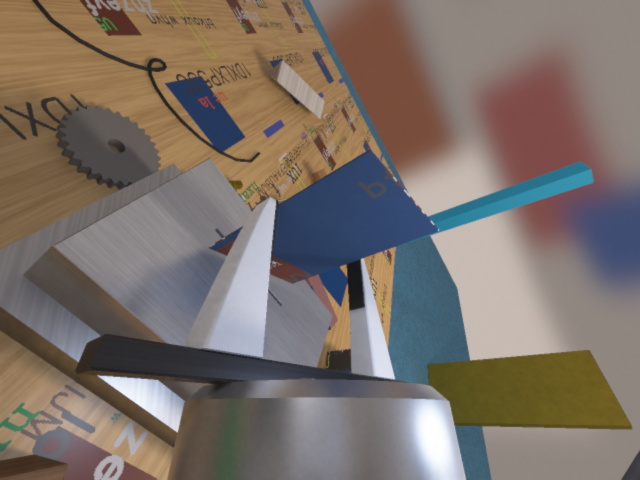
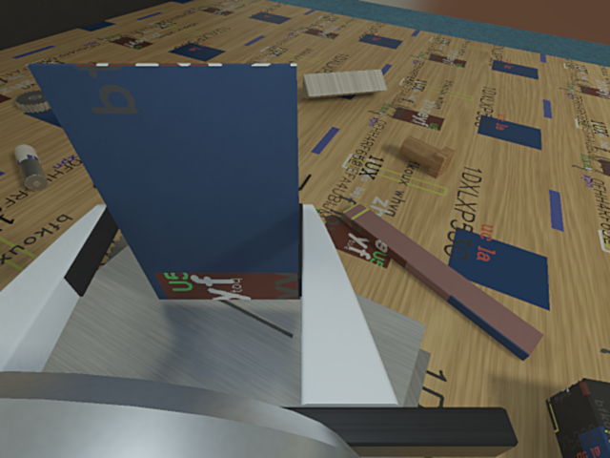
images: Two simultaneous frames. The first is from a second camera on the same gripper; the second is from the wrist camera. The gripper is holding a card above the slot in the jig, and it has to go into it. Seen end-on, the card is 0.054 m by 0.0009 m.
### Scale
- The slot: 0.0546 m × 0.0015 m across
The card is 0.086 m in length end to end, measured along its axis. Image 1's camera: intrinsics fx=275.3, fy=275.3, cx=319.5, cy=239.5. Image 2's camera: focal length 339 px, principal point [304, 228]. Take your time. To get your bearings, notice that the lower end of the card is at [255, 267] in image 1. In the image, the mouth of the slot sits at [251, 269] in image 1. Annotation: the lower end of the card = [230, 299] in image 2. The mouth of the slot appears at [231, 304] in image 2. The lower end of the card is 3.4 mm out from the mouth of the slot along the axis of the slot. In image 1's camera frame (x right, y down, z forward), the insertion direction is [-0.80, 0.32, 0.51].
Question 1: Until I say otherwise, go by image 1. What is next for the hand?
Tilt the card's rear end 2° down in the image and 3° away from the camera, pivoting on its tip. Roll it 27° clockwise, as seen from its rear end. Then slide it straight in.

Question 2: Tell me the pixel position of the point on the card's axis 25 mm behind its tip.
[289, 252]

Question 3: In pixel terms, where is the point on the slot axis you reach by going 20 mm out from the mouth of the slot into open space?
[278, 258]

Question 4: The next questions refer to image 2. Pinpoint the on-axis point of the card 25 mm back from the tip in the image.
[218, 257]

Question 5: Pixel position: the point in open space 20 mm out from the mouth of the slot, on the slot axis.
[225, 273]

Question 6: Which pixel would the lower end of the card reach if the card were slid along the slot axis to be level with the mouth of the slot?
[231, 303]

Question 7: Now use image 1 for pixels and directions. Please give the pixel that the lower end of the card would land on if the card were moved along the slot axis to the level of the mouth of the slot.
[251, 269]
